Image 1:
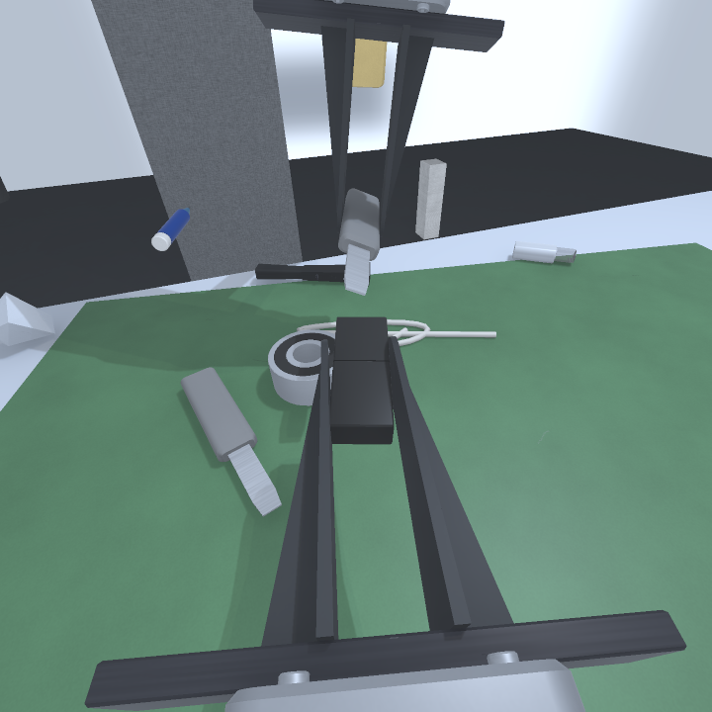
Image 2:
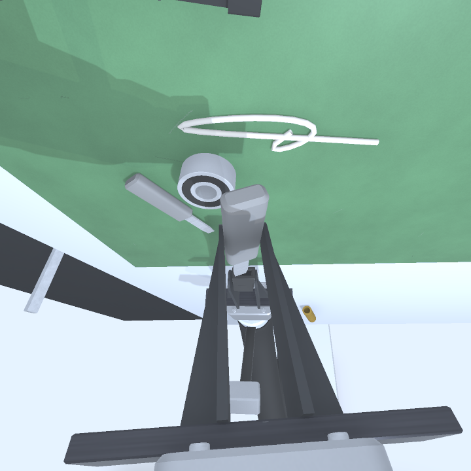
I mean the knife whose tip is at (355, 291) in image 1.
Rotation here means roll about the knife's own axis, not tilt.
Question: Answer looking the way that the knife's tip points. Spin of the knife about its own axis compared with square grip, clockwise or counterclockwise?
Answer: Counterclockwise
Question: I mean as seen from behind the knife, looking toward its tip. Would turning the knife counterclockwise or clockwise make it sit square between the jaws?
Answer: Clockwise
